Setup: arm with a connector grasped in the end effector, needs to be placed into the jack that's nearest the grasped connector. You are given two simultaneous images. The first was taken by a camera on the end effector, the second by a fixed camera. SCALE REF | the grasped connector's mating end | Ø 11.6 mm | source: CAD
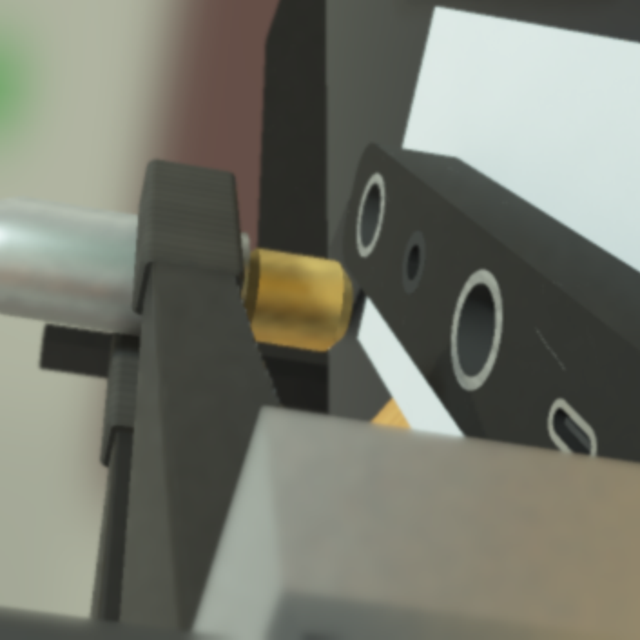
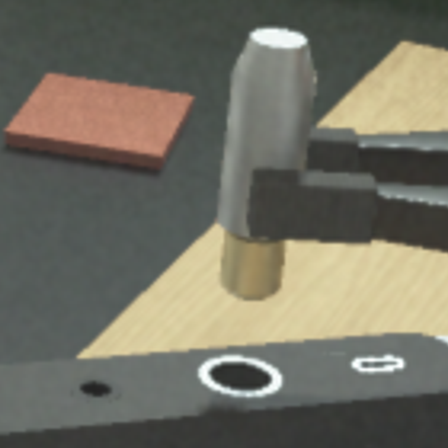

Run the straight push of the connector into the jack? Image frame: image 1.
Yes. It's lined up and straight, so push it straight in.
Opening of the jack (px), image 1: (475, 329)
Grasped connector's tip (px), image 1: (342, 308)
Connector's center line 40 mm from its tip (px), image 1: (33, 258)
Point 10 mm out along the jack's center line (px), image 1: (400, 318)
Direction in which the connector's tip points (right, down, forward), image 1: [0.98, 0.16, 0.07]
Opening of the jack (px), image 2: (240, 376)
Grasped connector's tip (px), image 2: (249, 291)
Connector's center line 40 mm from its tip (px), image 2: (272, 89)
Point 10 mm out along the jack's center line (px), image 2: (246, 328)
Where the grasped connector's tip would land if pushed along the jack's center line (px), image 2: (239, 376)
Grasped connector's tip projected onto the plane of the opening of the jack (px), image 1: (475, 328)
